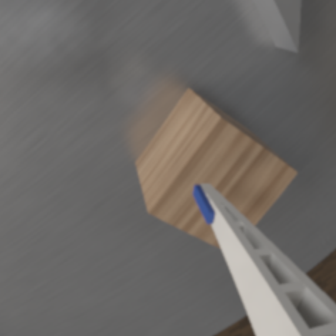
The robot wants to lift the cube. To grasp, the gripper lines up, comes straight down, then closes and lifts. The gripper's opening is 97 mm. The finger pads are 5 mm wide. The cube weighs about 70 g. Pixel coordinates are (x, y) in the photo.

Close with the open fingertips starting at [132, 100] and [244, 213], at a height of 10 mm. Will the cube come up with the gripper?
Yes
